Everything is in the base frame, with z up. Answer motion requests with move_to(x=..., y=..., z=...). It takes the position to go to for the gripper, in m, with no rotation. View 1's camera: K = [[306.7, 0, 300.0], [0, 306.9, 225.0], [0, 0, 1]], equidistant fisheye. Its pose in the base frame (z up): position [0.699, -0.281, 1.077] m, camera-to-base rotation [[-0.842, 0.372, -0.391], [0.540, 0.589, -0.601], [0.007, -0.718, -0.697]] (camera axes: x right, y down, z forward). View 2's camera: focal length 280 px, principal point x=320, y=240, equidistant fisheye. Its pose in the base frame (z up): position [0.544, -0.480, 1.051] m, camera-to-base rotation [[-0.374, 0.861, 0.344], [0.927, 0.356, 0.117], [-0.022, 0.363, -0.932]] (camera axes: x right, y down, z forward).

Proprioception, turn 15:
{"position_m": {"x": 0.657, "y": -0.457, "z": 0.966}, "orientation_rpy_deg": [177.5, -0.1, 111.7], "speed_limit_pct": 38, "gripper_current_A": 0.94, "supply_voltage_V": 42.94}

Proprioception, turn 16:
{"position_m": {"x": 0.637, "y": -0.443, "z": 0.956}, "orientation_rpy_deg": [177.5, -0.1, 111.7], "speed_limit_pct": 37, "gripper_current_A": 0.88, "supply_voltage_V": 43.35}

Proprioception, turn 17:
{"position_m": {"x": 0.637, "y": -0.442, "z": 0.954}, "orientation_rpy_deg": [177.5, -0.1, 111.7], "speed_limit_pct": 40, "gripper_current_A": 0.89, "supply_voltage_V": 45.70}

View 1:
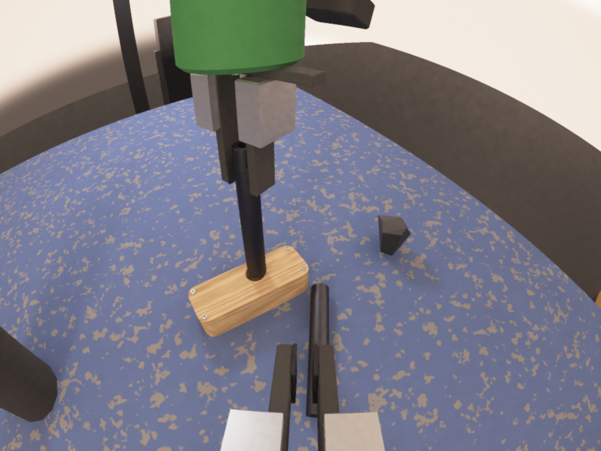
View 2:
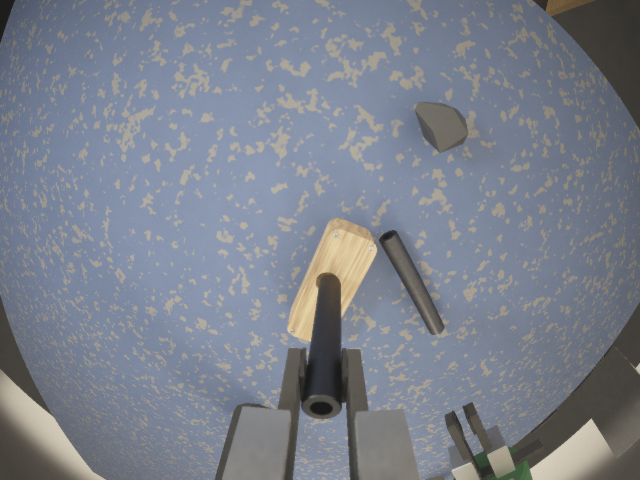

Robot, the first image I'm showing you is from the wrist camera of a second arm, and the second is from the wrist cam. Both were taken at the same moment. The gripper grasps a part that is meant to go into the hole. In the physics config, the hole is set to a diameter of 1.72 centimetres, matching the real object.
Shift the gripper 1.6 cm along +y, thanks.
move_to(x=0.637, y=-0.426, z=0.954)

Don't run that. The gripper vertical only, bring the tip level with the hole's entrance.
move_to(x=0.637, y=-0.442, z=0.950)
